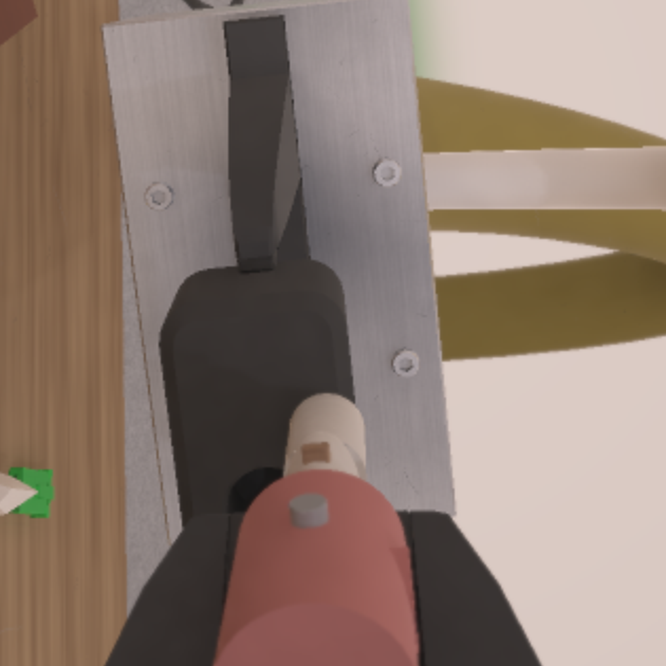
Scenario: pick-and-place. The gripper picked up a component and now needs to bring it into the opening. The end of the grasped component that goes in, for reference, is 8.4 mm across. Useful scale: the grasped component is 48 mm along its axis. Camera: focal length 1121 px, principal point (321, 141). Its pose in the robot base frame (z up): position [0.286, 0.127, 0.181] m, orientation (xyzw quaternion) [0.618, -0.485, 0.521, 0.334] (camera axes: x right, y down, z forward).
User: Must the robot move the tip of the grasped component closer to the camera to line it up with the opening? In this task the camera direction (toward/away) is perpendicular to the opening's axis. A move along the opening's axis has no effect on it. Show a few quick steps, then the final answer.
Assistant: Tip at (327, 427), opening at (268, 509)
Gap along the axis ≈ 0.3 mm
Pushed straight in, it lands at (327, 426)
Its miss has a component of 83.8 px closer to the camera
Scale that way ≈ 8.42 px/mm
Offset = 83.8 / 8.42 = 10.0 mm
Final answer: no
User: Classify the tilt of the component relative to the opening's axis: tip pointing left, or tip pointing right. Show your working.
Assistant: Tip at (327, 427)
30 mm back along its center line: (320, 568)
If it were straight, that would be at (331, 566)
The difference has a component of 10.7 px left
At about 11.72 px/mm, that's 10.7 / 11.72 = 0.9 mm
Its back end leans asin(0.9 / 30) = 2° that way, so its tip points right
Final answer: right
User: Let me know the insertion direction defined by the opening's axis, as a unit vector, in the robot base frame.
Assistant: [0.45, -0.86, -0.23]
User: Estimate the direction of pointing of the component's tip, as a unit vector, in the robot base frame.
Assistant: [0.45, -0.87, -0.20]
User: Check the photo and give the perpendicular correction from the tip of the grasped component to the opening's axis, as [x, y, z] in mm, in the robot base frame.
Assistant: [-8.6, -2.5, -7.6]
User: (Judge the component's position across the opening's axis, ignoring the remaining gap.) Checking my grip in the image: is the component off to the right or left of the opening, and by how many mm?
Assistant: Right, 6.3 mm
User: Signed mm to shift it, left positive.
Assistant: 6.3 mm
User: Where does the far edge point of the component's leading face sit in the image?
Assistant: (325, 461)
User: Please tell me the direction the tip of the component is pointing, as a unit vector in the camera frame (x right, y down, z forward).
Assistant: [0.02, -0.15, 0.99]
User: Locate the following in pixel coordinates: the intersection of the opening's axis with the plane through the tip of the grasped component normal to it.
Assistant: (268, 510)
